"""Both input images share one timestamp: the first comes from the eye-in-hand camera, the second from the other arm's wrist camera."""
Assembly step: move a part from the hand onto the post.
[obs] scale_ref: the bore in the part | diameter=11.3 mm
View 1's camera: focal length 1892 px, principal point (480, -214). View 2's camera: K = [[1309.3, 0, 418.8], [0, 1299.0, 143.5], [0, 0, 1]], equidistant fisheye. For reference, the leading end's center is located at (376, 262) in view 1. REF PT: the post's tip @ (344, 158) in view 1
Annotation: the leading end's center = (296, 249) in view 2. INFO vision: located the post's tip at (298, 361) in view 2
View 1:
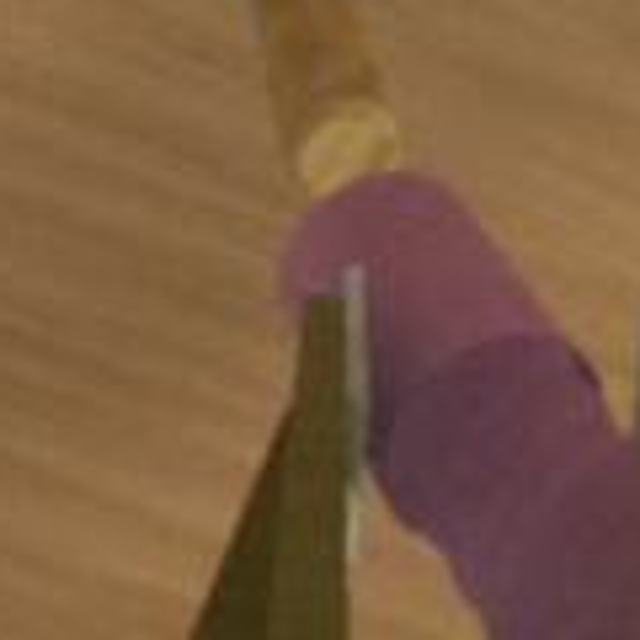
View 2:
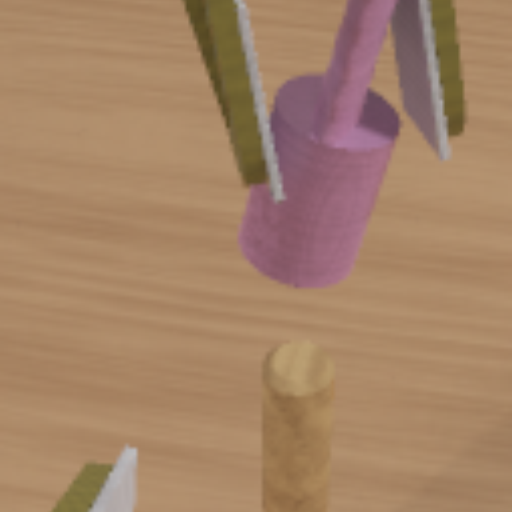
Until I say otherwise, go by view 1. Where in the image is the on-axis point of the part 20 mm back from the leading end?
(475, 412)
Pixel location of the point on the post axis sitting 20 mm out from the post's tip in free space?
(376, 277)
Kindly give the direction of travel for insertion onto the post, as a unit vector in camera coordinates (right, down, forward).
[-0.19, -0.28, 0.94]
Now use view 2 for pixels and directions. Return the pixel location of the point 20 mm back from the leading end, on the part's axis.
(331, 133)
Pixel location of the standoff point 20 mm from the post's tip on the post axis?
(301, 262)
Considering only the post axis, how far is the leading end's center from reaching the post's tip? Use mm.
21.0 mm
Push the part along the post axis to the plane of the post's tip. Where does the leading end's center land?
(293, 353)
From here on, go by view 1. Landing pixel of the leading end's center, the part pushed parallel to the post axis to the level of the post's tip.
(342, 140)
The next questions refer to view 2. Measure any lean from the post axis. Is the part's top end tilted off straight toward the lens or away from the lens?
Away from the lens, 2 degrees.
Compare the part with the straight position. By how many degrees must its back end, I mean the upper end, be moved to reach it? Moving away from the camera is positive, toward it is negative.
-2°
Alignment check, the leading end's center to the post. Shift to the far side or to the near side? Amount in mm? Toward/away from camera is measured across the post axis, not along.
1.7 mm to the near side
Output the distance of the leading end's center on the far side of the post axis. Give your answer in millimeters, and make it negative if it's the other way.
+1.7
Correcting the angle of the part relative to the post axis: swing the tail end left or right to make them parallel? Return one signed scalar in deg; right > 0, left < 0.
-12
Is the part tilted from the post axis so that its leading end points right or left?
Left
